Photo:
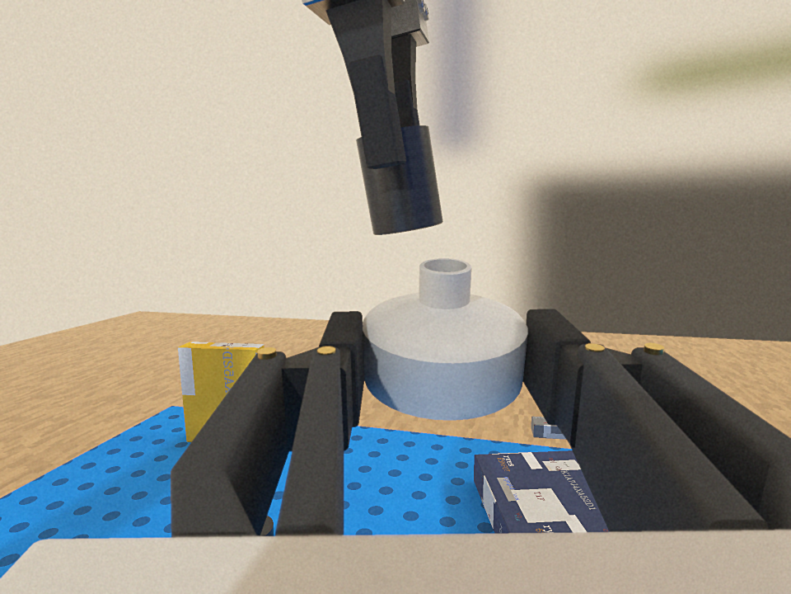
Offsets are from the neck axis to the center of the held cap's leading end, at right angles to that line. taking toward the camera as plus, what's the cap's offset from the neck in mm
-2.5 mm

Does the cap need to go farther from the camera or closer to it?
Closer to the camera, by 2.5 mm.

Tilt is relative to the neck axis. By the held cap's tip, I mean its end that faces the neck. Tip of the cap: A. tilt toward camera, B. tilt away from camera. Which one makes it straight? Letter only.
B

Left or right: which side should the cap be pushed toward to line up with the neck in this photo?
right

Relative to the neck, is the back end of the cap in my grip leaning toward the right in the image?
No
